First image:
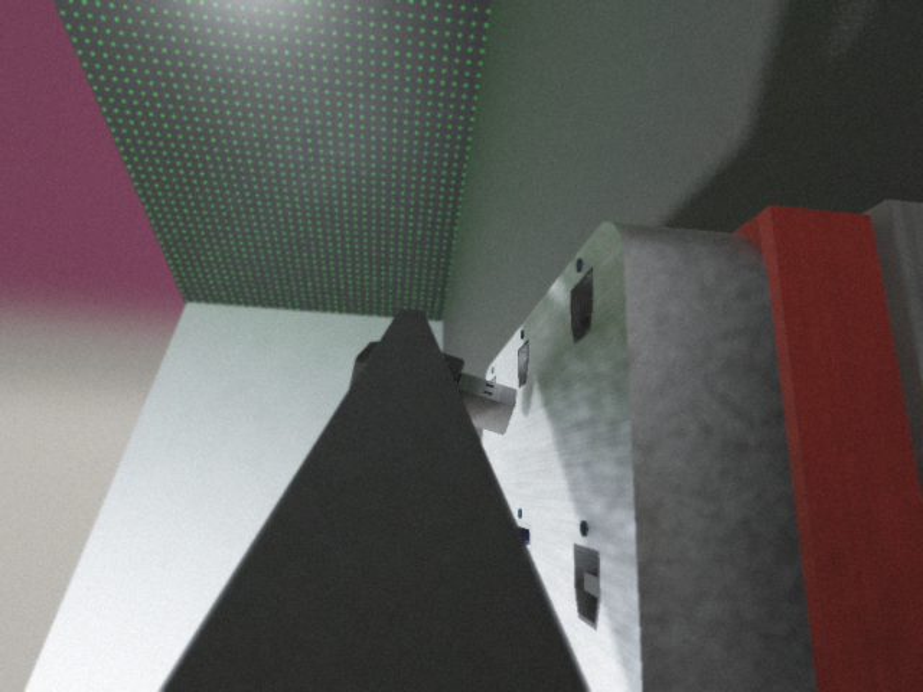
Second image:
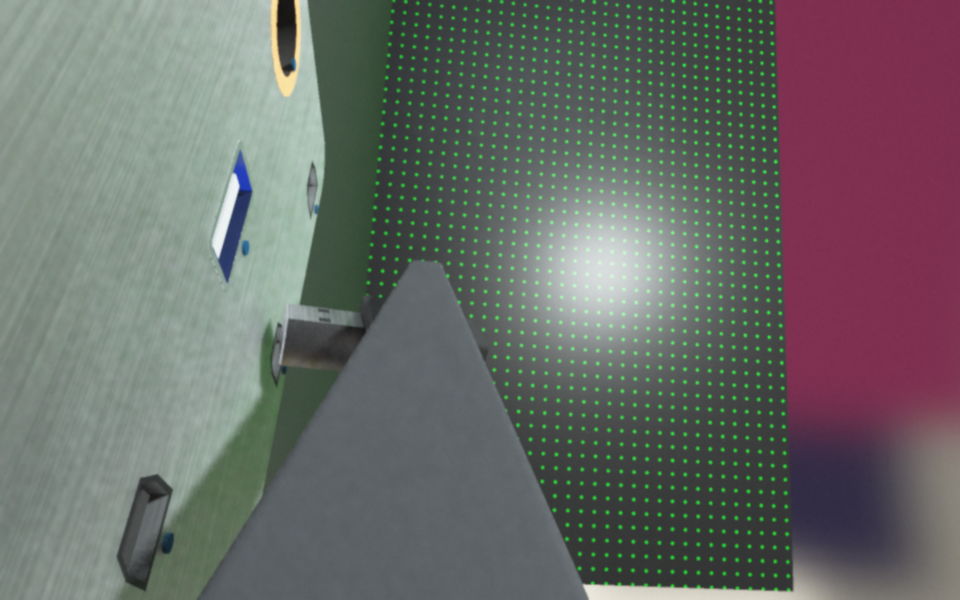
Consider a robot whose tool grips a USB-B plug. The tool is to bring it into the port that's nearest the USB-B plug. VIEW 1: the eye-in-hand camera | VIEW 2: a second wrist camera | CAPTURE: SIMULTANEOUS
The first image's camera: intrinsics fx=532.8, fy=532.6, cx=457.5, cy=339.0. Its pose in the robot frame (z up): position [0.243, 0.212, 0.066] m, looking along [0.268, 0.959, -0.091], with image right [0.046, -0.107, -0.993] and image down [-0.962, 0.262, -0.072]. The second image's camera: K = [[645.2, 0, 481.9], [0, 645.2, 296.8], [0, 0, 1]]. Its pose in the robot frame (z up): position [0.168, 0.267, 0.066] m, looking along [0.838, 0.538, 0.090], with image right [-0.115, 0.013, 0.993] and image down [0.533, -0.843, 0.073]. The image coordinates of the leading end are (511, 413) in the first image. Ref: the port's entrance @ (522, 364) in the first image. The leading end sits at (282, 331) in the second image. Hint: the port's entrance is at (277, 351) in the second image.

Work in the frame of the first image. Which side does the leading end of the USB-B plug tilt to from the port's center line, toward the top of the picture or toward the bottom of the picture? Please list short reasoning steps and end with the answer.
Leading end at (511, 413)
30 mm back along its center line: (368, 369)
If it were straight, that would be at (358, 404)
The difference has a component of 35.4 px toward the top of the picture
At about 5.08 px/mm, that's 35.4 / 5.08 = 7.0 mm
Its rear end leans asin(7.0 / 30) = 13° that way, so its leading end points toward the bottom of the picture
Final answer: down
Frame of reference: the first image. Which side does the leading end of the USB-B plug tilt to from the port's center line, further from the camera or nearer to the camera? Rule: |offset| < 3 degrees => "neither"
nearer
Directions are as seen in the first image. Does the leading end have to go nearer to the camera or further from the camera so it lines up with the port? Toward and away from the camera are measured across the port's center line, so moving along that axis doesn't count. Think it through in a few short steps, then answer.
The first image: leading end at (511, 413), port at (522, 364)
The second image: leading end at (282, 331), port at (277, 351)
Let g be the gap along the axis, d the offset away from the first image's camera, and s the offset downward in the first image
s ≈ 10.0 mm
In the first image it looks 1.6 mm out along the axis: 0.98 g + 0.21 d - 0.01 s = 1.6
In the second image it looks -3.1 mm across the axis (down is positive): -0.79 d - 0.61 s = -3.1
Solving: g = 2.5 mm, d = -3.8 mm
Final answer: further
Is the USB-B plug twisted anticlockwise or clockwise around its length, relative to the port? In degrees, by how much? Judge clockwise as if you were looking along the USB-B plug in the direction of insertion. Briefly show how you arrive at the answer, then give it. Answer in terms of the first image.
Across its leading end, its midline runs from (506, 429) to (516, 397)
Matched to the port, that would run from (506, 431) to (516, 396)
So it's rolled about 36° clockwise
Final answer: clockwise, 36 degrees
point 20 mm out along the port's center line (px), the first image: (426, 358)
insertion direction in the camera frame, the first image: [0.99, 0.07, 0.09]
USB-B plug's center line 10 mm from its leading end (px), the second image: (347, 339)
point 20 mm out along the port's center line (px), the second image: (396, 359)
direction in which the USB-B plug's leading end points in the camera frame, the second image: [-0.93, -0.14, -0.34]
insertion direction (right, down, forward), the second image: [-0.99, -0.07, -0.09]
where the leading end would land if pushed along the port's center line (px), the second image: (265, 330)
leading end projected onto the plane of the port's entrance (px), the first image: (524, 414)
